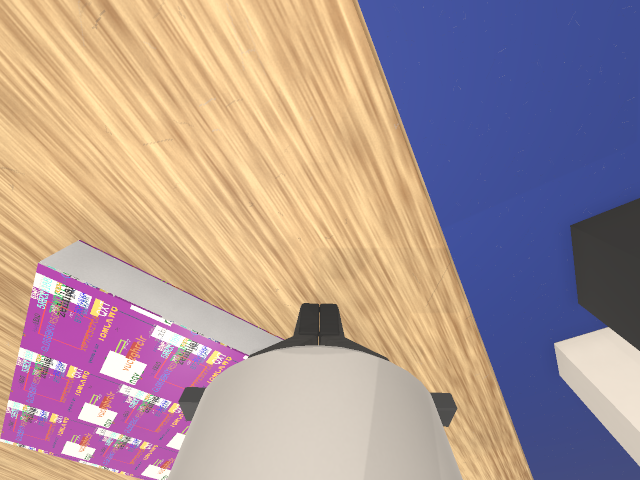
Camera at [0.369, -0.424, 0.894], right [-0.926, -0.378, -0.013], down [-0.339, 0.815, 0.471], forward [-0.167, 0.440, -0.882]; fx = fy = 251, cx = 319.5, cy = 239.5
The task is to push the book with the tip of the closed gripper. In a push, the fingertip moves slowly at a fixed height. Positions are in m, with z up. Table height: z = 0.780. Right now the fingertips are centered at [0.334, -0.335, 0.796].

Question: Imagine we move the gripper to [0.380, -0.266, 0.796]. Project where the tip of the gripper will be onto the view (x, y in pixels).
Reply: [207, 366]

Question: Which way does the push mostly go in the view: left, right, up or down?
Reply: left

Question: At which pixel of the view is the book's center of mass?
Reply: [137, 395]

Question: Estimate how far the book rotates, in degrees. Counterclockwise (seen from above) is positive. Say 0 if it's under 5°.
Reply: 0

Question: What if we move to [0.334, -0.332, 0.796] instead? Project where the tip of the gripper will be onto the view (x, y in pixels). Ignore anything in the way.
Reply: [317, 316]

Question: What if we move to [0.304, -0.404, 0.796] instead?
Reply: [446, 220]

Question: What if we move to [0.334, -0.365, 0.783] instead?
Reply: [342, 253]
